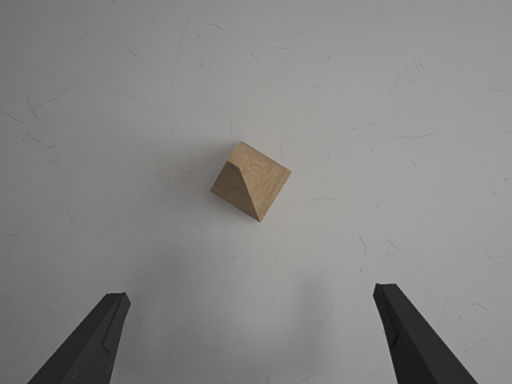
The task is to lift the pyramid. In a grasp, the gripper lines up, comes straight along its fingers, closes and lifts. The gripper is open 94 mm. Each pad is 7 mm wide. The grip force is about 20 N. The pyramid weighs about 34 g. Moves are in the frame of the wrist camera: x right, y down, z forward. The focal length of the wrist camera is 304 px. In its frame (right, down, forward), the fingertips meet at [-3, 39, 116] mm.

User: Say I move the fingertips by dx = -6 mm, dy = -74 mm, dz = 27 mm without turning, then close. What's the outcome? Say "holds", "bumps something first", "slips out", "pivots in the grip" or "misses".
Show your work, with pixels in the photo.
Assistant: Open fingertips: [140, 122] and [339, 111]
Their height above the table: 65 mm
Way in: clear.
The fingers overlap it by 34 mm from their tips.
Width at the pads: 12 mm
Once gripped, the pads press on it about 20° from head-on.
Weight: about 34 g
Center of mass: [248, 176]
The pads can hold that.
Answer: holds

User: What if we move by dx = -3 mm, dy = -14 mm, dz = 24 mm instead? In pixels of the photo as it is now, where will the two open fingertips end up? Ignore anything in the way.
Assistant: [144, 250] and [347, 242]

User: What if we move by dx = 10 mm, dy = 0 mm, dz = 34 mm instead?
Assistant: [177, 273] and [366, 266]

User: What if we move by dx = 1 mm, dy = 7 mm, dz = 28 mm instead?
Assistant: [155, 291] and [352, 285]

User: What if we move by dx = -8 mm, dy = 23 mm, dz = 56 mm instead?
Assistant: [155, 303] and [320, 298]

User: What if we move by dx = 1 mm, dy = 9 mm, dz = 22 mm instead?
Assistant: [150, 299] and [356, 292]

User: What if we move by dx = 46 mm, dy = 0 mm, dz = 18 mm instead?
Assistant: [247, 283] and [462, 276]
